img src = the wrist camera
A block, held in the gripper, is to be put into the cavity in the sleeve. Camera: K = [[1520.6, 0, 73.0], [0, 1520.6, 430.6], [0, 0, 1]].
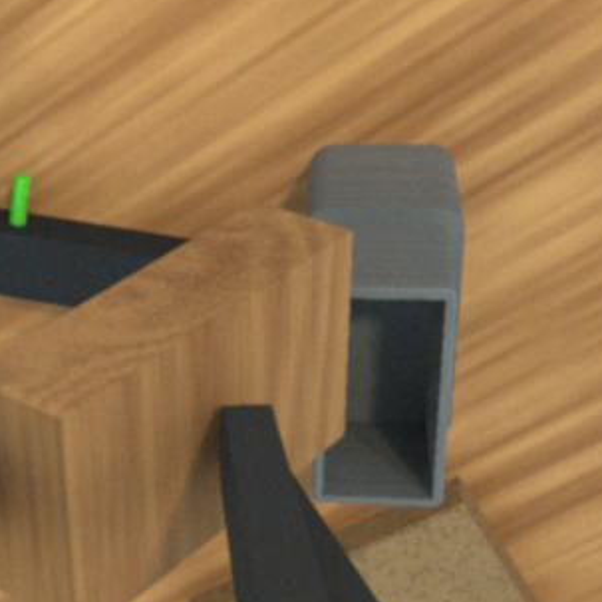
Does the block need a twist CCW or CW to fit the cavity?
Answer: It needs a 1.7° twist CCW.
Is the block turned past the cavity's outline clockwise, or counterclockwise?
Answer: clockwise
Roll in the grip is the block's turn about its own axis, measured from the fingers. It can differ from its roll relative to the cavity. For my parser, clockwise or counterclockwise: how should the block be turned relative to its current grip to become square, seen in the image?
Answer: clockwise
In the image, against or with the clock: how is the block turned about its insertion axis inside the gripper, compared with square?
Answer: against the clock
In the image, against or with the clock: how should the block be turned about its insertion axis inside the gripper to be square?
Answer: with the clock
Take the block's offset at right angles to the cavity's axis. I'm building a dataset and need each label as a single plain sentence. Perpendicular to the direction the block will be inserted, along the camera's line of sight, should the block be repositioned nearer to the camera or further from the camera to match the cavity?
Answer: It should be repositioned further from the camera.
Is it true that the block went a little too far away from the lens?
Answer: No
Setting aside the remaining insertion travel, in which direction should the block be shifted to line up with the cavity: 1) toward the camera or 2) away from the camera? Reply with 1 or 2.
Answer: 2
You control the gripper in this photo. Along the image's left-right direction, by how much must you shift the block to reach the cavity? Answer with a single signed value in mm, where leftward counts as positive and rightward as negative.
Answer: -8.9 mm
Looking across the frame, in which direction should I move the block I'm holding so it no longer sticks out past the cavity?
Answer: To the right.
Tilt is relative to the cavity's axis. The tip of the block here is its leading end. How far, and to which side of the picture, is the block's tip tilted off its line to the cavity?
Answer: 33.2° to the right
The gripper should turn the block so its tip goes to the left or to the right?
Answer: So the tip goes to the left.
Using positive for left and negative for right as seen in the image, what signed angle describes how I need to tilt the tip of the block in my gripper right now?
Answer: 33.2°
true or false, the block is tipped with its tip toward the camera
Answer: true
